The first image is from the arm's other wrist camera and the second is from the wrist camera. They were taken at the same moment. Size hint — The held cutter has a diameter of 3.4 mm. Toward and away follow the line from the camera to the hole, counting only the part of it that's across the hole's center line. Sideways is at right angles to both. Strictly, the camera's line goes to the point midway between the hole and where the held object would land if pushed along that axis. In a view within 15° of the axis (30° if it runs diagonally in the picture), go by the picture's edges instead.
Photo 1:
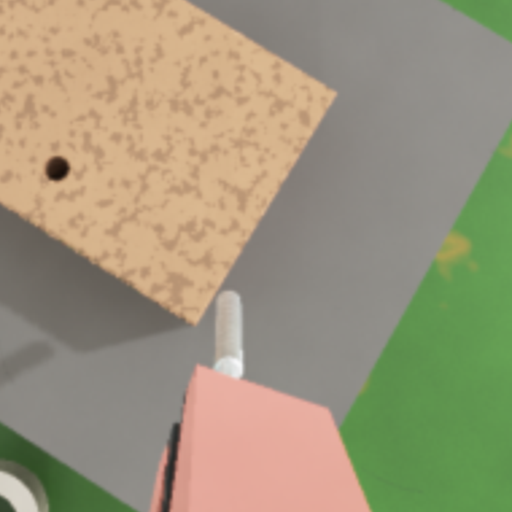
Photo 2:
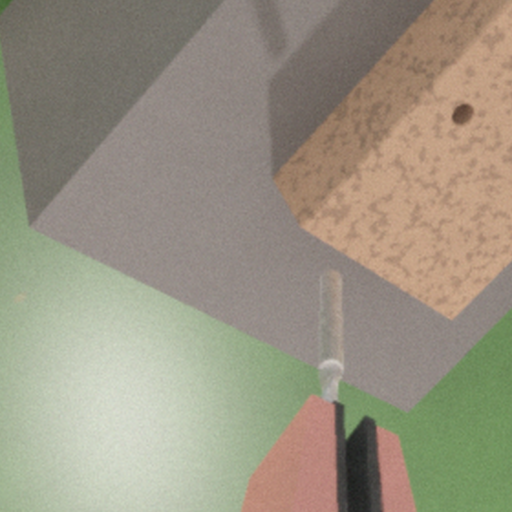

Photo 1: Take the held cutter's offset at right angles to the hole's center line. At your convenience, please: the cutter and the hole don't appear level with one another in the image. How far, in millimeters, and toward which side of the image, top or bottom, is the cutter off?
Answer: Toward the bottom, 20.4 mm
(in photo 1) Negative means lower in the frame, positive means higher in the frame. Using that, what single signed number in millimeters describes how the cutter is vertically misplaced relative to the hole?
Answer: -20.4 mm
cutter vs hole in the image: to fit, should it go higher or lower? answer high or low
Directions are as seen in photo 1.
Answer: high
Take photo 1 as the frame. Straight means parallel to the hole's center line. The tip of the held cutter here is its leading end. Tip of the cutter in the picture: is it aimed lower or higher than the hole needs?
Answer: higher
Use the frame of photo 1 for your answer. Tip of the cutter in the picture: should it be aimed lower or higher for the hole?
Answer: lower
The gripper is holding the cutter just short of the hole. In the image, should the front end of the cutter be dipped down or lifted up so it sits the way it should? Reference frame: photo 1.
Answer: down
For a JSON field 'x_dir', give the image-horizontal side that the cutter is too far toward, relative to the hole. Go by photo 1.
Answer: right
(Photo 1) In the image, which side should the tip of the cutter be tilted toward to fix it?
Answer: Left
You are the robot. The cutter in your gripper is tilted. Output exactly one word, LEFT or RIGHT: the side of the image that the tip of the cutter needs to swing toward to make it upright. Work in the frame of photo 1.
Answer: LEFT
